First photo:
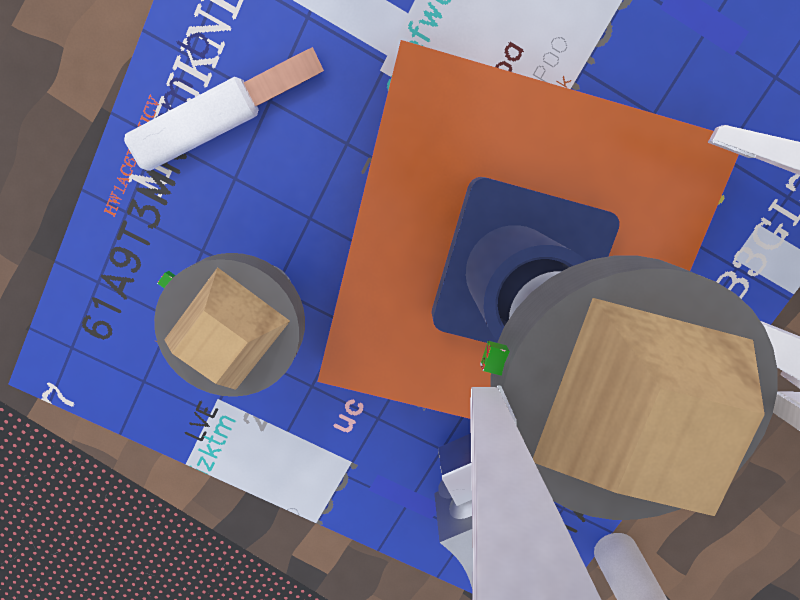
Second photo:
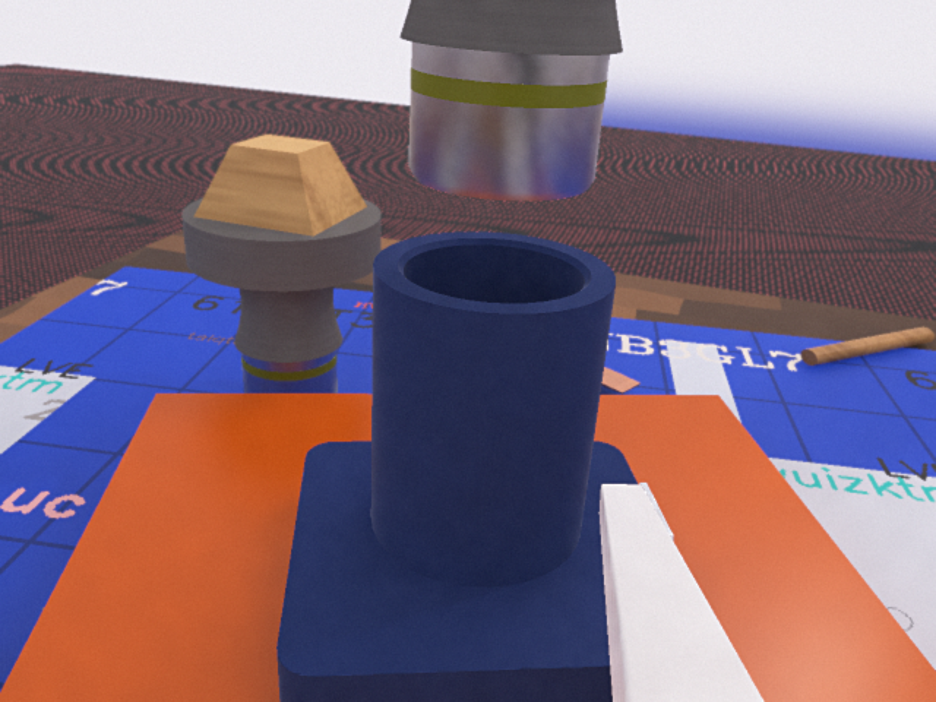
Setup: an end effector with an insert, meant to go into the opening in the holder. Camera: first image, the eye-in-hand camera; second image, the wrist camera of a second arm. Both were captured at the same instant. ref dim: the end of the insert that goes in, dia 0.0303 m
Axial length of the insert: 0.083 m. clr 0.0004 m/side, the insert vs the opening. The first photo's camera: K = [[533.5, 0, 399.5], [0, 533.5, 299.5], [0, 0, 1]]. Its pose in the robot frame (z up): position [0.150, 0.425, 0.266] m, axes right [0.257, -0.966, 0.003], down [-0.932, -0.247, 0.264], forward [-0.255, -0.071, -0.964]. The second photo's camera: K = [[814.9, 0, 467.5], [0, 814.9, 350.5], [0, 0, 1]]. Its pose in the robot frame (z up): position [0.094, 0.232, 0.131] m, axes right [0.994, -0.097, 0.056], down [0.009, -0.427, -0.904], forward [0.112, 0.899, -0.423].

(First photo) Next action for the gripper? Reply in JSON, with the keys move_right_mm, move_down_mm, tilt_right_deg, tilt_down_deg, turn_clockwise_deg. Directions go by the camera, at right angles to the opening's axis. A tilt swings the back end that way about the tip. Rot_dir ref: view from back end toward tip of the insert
{"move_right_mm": 0.0, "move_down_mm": 0.0, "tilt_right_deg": 0, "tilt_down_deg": 0, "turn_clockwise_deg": 0}
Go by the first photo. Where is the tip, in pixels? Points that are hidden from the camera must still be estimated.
[554, 315]
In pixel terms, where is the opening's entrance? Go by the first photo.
[542, 303]
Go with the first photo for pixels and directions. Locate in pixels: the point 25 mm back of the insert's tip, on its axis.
[580, 342]
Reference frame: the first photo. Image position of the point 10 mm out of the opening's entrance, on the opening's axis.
[550, 311]
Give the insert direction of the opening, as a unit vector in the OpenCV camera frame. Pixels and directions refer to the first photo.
[0.00, -0.26, 0.96]
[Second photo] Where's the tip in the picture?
[501, 178]
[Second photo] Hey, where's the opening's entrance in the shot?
[494, 267]
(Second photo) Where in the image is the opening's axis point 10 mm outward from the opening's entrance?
[498, 210]
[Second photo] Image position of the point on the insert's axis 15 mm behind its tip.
[508, 82]
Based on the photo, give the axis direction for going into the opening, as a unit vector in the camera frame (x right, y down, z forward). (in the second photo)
[-0.06, 0.90, 0.42]
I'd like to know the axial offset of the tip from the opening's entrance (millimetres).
15.4 mm
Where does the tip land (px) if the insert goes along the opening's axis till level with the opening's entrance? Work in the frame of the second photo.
[494, 267]
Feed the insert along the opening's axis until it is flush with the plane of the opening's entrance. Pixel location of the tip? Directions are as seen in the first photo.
[542, 303]
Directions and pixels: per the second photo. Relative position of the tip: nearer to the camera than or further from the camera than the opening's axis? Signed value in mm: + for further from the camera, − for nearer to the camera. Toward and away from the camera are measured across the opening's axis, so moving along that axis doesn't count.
0.0
